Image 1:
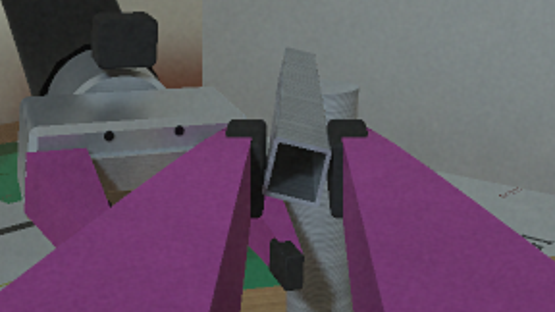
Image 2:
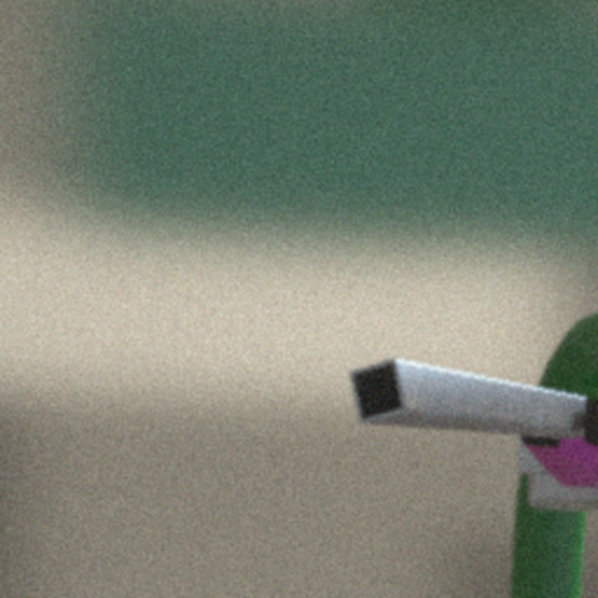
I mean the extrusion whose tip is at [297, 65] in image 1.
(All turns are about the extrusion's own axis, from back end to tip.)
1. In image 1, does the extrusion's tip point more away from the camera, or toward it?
Away
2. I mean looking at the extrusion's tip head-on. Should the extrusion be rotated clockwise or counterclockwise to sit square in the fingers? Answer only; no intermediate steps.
Clockwise
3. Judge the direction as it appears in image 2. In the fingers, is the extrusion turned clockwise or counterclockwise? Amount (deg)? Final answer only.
13 degrees counterclockwise
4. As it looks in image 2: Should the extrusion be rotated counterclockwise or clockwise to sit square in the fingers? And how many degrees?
13 degrees clockwise
